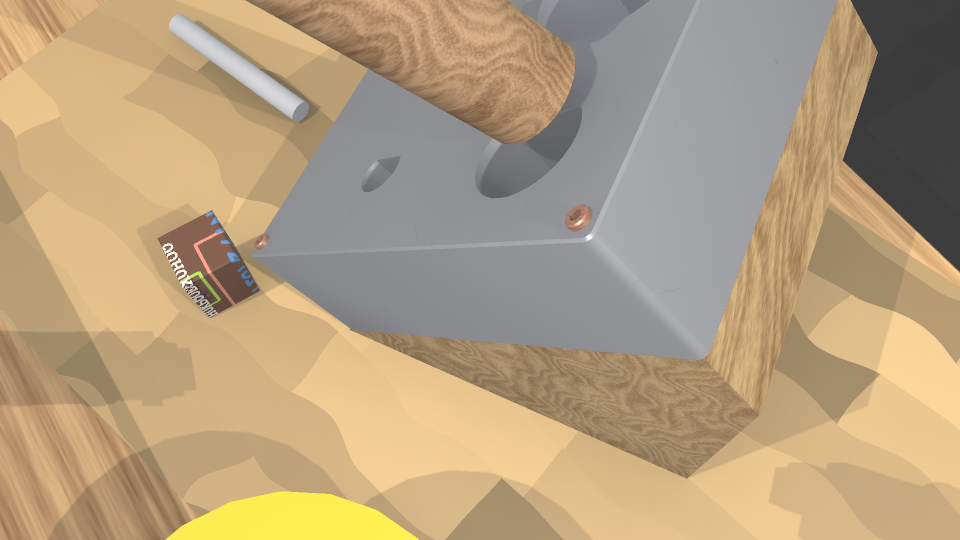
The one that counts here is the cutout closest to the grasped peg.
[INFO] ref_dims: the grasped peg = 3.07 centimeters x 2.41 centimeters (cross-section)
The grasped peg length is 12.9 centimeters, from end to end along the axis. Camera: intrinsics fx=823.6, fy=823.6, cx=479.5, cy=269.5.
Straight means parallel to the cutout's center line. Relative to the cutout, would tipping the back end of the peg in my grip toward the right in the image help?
Yes

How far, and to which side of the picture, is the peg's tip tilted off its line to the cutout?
13° to the right

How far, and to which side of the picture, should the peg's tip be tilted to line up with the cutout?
13° to the left

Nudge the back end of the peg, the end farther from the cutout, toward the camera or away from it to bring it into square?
Away from it

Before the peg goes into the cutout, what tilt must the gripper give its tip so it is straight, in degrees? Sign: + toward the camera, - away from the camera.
+12°

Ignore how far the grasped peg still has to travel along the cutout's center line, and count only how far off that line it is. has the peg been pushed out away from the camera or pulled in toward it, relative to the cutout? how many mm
pushed out away from the camera, 6.9 mm

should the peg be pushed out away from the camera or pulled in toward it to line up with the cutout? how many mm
pulled in toward the camera, 6.9 mm

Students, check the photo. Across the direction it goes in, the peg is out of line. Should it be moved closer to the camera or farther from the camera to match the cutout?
Closer

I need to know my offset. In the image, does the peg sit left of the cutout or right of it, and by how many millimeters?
Right of it, 10.1 mm

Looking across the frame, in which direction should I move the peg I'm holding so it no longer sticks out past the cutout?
To the left.
